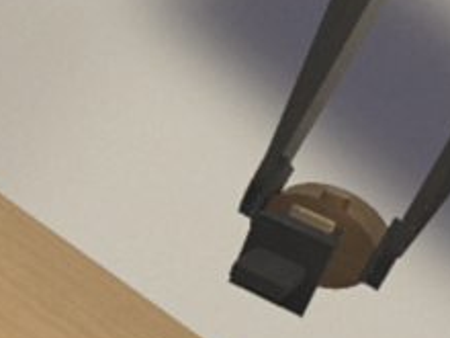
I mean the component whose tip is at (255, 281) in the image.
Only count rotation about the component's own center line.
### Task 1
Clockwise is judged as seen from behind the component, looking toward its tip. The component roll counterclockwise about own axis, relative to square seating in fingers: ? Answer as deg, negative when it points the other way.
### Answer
-6

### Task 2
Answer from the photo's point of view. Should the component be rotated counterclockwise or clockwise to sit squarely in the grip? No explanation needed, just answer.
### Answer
clockwise

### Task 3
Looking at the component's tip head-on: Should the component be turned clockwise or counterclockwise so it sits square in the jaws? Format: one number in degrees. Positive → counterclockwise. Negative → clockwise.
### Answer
-6
